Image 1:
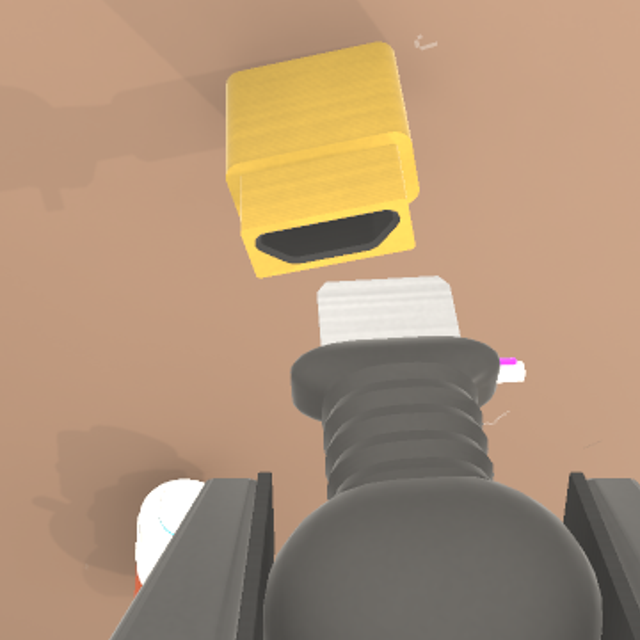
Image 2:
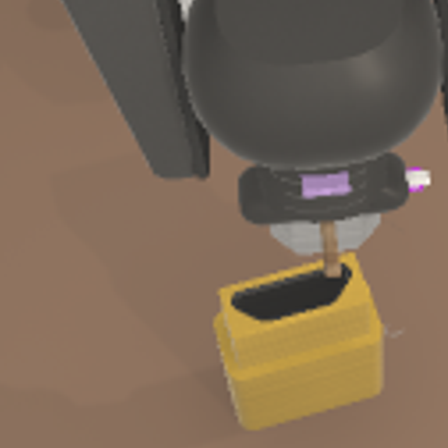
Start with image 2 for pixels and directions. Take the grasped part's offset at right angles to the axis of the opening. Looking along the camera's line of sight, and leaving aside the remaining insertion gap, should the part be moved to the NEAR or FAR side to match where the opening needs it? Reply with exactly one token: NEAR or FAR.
NEAR
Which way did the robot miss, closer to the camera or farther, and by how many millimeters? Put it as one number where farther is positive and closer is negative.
+2.3 mm
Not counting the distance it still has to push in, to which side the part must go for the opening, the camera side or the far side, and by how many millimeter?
To the camera side, 2.3 mm.
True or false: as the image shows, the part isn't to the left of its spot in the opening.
True
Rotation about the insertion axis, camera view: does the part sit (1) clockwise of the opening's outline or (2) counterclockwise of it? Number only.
1
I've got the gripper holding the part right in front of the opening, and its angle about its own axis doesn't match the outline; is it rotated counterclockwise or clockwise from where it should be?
It's rotated 10° clockwise from where it should be.
